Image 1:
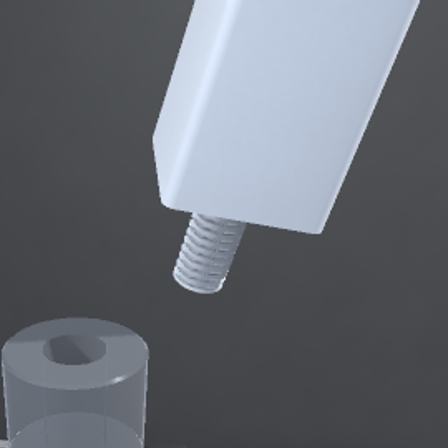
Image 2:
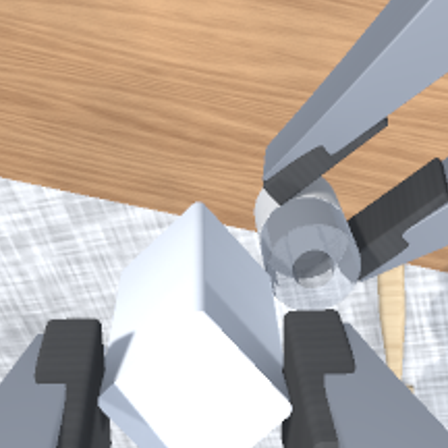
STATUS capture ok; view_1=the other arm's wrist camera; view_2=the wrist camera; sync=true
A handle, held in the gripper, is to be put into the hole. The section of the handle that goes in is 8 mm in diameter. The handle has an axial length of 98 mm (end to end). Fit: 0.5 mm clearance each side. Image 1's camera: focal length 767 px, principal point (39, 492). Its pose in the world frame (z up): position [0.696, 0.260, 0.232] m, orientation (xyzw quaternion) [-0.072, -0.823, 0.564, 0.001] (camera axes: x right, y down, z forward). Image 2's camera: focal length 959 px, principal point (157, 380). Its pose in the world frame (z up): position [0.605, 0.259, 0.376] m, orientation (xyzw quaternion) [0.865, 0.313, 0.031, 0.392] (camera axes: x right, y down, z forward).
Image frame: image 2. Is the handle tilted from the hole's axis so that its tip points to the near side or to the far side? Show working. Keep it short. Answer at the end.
If it were straight, the handle would be seen about 24° from end-on
It's seen about 9° from end-on
Its rear end leans 24 - 9 = 15° to the near side, so its tip points to the far side
Answer: far side
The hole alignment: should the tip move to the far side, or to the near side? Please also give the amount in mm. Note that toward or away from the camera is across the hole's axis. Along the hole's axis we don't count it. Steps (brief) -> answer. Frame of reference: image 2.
Image 2: tip at (195, 264), hole at (313, 269)
Image 1: tip at (197, 279), hole at (74, 349)
Let g be the gap along the axis, d the offset away from image 2's camera, and s the offset to the right in image 2
s ≈ -24.2 mm
In image 2 it looks -8.2 mm out along the axis: 0.44 g + 0.89 d + 0.12 s = -8.2
In image 1 it looks 9.9 mm out along the axis: 0.88 g + 0.25 d - 0.4 s = 9.9
Solving: g = 2.3 mm, d = -7.1 mm
Answer: far side, 7.1 mm
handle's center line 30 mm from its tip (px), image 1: (273, 69)
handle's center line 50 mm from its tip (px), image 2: (195, 315)
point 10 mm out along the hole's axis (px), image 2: (319, 290)
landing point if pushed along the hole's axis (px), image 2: (195, 260)
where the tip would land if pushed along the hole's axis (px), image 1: (196, 294)
